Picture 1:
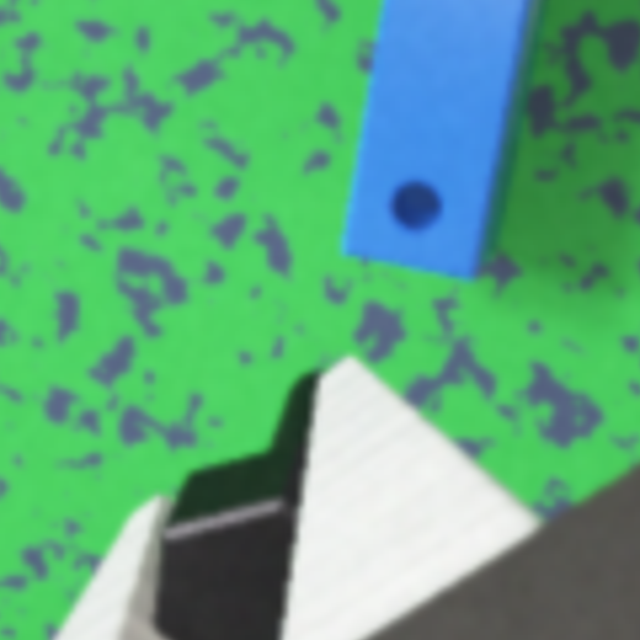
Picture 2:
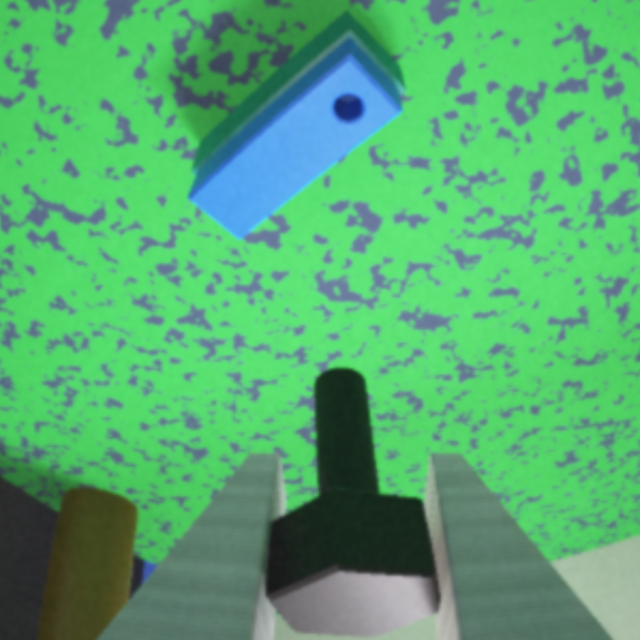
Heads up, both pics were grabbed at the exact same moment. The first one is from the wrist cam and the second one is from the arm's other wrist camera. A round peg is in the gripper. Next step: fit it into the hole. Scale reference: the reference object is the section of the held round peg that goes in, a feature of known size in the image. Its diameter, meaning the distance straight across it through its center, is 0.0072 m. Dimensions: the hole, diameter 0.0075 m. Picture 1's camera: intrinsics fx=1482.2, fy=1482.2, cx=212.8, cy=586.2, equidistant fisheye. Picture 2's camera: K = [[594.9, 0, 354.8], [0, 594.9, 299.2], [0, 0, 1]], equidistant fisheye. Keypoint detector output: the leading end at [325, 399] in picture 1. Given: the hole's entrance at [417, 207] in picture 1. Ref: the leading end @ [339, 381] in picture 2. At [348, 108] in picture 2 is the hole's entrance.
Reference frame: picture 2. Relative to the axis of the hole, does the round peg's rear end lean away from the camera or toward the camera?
Toward
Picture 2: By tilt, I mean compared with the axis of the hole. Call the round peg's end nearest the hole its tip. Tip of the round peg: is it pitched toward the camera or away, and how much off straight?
Away, 5°
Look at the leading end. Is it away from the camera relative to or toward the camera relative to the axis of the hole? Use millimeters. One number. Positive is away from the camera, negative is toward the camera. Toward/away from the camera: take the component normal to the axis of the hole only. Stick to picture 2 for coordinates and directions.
3
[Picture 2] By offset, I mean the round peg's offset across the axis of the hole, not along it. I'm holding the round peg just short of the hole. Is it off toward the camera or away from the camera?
It's off away from the camera.
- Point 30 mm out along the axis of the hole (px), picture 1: [396, 264]
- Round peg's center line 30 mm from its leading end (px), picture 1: [270, 583]
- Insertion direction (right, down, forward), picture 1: [0.22, -0.48, 0.85]
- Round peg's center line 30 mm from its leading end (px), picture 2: [356, 580]
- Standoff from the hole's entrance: 85 mm
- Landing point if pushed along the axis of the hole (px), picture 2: [344, 118]
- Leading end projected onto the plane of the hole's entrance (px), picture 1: [411, 189]
